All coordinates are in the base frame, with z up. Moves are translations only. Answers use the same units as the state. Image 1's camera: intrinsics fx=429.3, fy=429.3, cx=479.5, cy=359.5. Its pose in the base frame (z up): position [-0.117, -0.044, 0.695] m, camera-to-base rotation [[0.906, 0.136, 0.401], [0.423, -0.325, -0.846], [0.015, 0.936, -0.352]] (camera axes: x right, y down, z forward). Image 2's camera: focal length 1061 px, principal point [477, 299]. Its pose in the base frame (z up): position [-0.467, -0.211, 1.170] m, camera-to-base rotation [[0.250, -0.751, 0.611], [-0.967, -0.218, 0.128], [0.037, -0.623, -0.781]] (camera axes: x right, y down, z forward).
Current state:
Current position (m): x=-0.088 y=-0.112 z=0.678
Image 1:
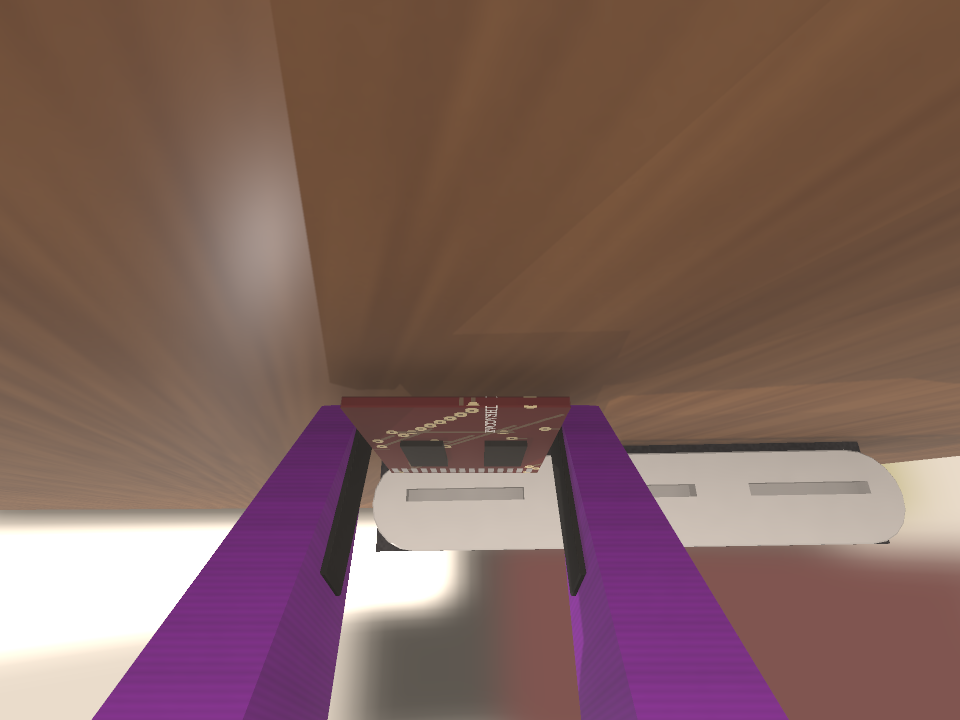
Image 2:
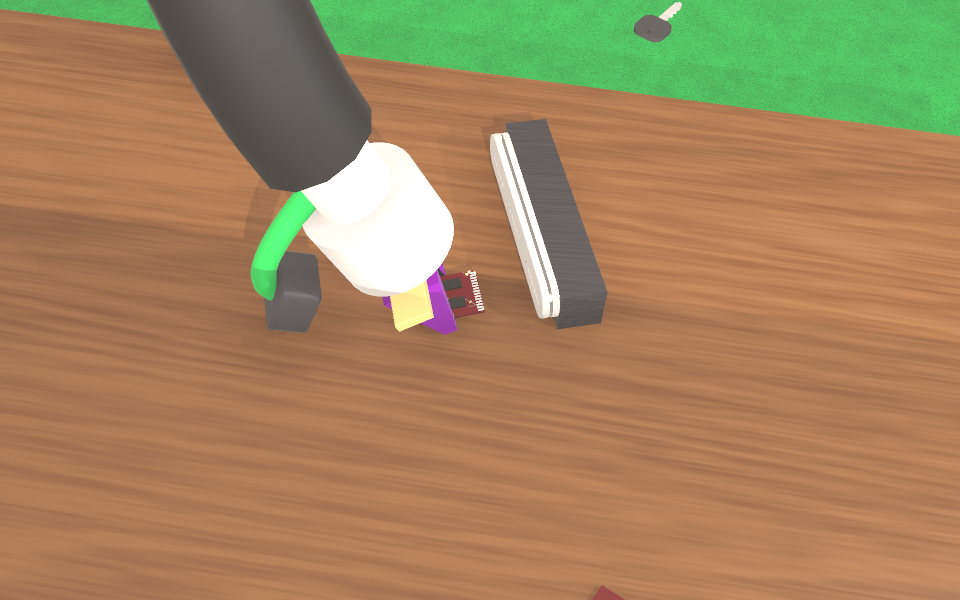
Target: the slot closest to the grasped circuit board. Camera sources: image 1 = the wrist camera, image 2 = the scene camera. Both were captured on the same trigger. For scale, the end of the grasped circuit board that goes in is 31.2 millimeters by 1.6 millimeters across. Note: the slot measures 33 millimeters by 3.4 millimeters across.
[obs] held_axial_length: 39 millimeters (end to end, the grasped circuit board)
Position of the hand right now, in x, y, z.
x=-0.088 y=-0.112 z=0.678
